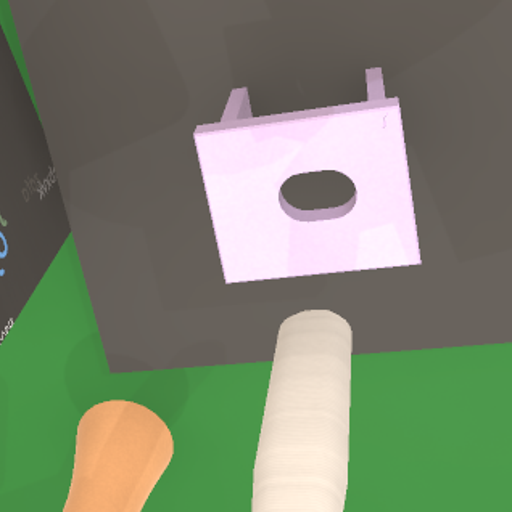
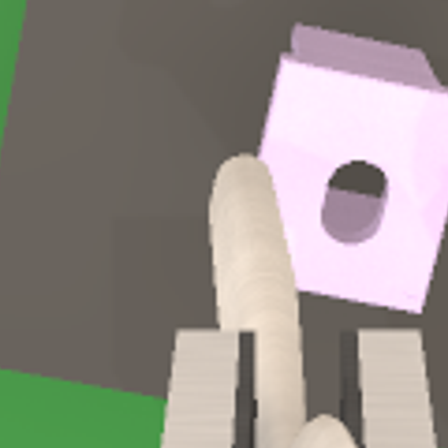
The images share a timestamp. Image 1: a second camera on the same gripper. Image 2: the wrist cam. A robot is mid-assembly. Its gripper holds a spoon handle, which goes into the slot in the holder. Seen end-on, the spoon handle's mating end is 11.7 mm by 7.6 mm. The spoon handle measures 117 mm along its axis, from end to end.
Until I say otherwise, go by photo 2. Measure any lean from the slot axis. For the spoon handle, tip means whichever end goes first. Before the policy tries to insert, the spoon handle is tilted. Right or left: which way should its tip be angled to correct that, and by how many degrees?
Right, 3 degrees

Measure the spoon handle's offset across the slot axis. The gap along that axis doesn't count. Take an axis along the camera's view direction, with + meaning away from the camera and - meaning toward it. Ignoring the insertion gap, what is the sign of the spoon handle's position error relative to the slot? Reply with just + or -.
-

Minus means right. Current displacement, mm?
16 mm
